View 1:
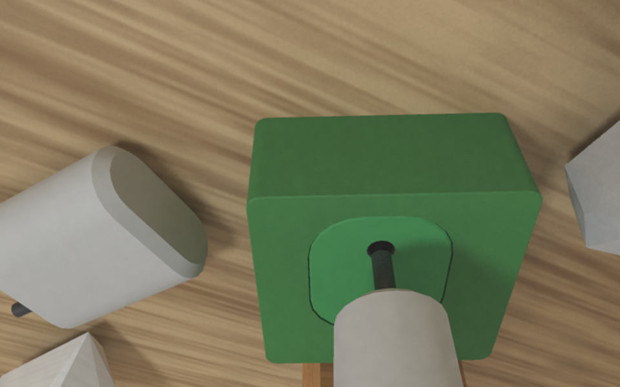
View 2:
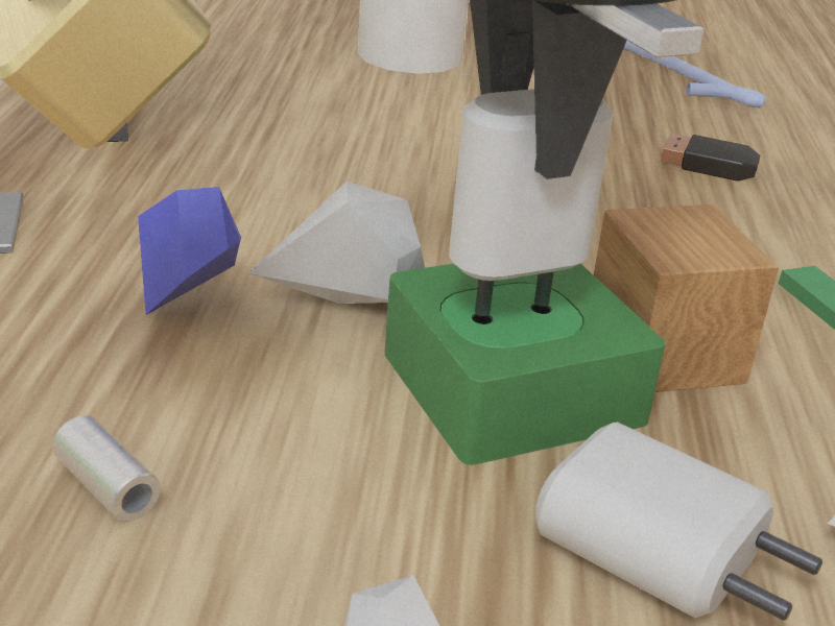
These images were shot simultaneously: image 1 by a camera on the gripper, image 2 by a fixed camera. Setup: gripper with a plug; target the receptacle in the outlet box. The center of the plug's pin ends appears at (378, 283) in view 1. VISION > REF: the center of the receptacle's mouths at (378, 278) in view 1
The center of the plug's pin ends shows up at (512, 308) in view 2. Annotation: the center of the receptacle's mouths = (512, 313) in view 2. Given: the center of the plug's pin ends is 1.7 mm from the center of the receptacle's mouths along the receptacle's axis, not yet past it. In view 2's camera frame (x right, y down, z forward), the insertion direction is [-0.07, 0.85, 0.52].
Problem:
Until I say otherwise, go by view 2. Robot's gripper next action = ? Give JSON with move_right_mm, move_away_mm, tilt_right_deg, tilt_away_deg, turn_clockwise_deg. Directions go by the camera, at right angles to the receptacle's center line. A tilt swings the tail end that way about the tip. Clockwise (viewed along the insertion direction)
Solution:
{"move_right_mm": 0.2, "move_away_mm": 0.3, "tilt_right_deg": 0, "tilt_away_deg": 0, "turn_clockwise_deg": 0}

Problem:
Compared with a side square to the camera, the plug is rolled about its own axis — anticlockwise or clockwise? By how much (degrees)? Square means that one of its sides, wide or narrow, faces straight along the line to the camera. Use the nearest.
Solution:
Anticlockwise, 32 degrees
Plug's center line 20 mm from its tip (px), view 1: (388, 362)
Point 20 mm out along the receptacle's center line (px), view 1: (387, 355)
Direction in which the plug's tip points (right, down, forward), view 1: [-0.01, -0.67, 0.74]
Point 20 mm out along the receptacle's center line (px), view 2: (520, 251)
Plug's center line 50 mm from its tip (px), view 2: (534, 145)
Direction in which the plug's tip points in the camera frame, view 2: [-0.07, 0.85, 0.52]
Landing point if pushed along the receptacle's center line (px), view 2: (511, 313)
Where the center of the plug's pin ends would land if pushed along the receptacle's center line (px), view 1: (377, 277)
